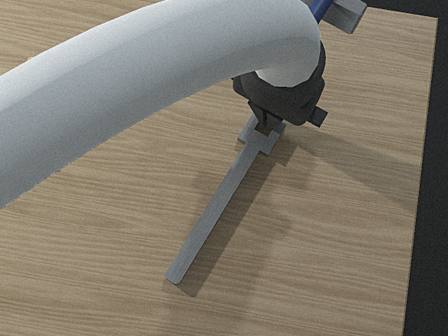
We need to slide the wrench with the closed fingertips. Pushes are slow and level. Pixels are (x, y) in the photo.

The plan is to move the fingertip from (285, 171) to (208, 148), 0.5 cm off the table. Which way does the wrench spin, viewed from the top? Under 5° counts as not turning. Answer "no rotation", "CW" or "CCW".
CCW
